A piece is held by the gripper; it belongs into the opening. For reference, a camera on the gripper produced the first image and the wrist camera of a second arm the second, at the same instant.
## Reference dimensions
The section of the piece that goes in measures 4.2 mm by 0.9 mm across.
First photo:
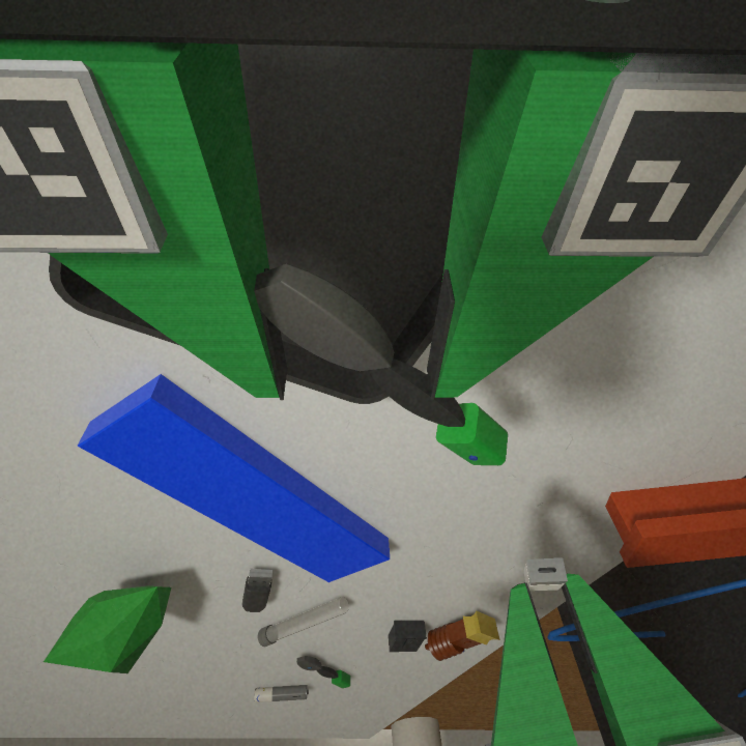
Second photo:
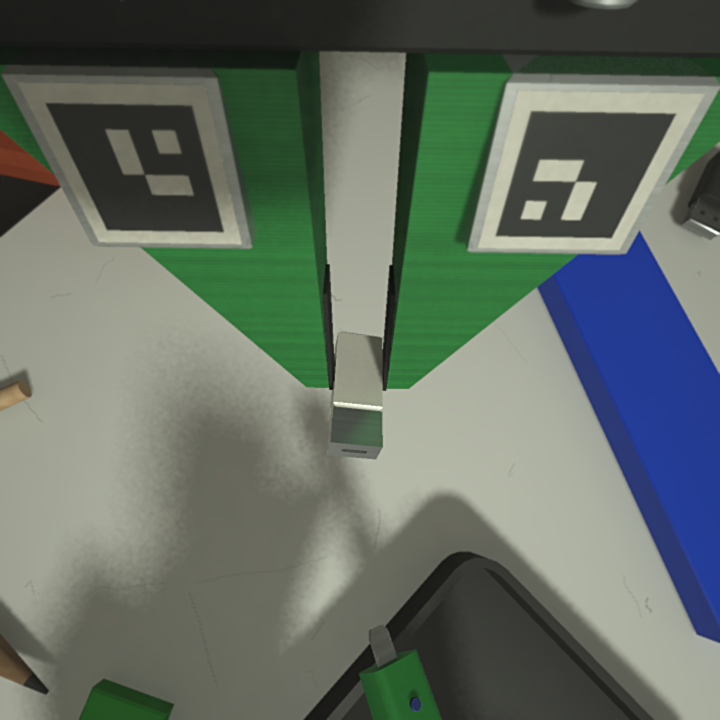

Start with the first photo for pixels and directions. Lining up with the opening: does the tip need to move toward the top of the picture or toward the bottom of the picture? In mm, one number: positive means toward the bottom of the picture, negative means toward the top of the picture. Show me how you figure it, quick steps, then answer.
Tip at (498, 454), opening at (547, 570)
Gap along the axis ≈ 24.3 mm
Pushed straight in, it lands at (498, 483)
Its miss has a component of 89.2 px toward the top of the picture
Scale that way ≈ 3.83 px/mm
Offset = 89.2 / 3.83 = 23.3 mm
Answer: 23.3
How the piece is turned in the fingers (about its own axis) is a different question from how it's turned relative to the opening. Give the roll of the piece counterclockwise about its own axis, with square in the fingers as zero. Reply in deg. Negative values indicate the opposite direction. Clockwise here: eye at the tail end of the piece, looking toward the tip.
-16
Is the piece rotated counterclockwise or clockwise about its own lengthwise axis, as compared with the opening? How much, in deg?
Clockwise, 15°
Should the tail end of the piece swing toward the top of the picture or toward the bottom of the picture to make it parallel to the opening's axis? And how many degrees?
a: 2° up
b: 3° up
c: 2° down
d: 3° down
c
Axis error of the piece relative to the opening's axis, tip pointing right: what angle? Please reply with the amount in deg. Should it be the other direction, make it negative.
23
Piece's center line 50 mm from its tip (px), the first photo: (377, 362)
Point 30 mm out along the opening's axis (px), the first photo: (559, 550)
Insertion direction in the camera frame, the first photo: [0.23, 0.49, 0.84]
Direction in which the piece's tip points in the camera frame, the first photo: [0.59, 0.43, 0.68]
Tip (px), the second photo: (375, 627)
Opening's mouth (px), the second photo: (354, 451)
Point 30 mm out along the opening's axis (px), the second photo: (346, 663)
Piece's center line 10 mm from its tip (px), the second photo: (396, 689)
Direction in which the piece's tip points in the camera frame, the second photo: [-0.35, -0.82, 0.44]
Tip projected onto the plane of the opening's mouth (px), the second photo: (376, 496)
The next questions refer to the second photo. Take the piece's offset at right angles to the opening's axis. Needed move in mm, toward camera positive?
24.6 mm
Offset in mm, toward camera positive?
-24.6 mm
